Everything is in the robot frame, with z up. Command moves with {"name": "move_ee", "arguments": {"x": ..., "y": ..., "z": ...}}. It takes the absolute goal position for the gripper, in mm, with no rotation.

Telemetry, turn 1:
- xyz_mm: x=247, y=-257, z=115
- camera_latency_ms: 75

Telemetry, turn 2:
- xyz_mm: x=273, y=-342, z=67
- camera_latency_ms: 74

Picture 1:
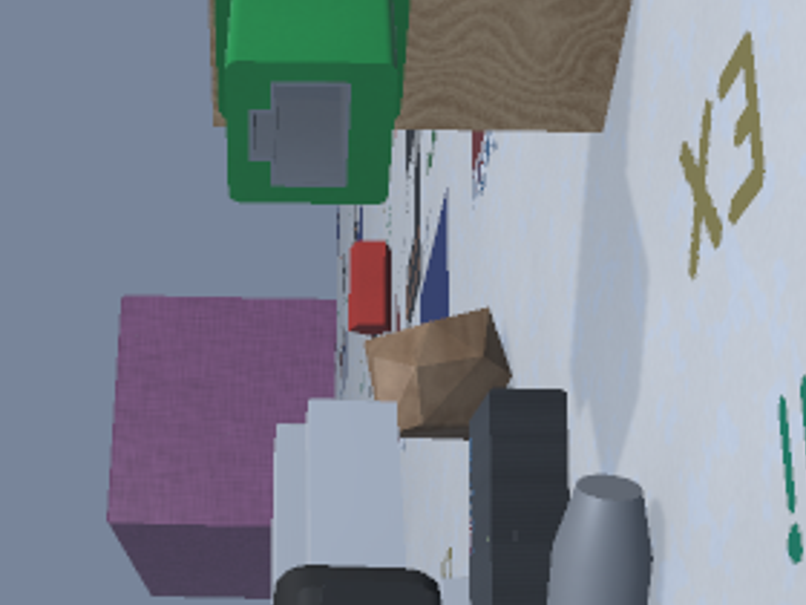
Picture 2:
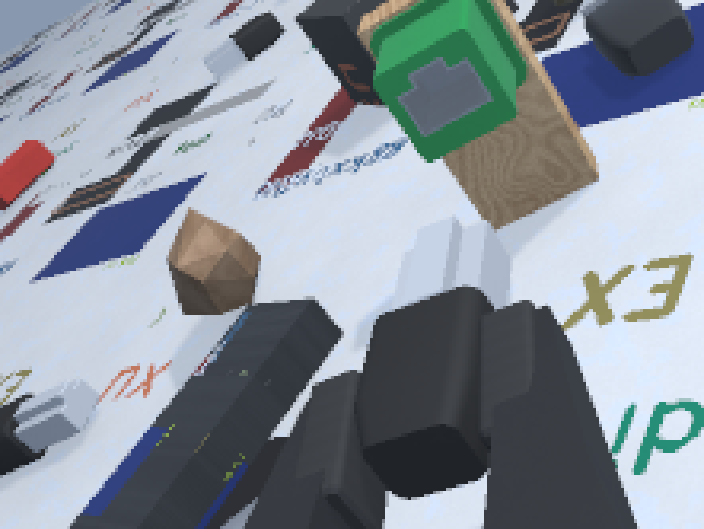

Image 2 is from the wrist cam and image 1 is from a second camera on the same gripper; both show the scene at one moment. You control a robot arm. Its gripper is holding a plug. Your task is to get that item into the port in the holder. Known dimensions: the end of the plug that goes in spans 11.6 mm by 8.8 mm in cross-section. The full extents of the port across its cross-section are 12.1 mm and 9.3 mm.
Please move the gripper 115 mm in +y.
{"name": "move_ee", "arguments": {"x": 273, "y": -227, "z": 67}}
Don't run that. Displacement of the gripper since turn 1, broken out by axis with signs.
x=26, y=-85, z=-48
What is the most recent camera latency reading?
74 ms
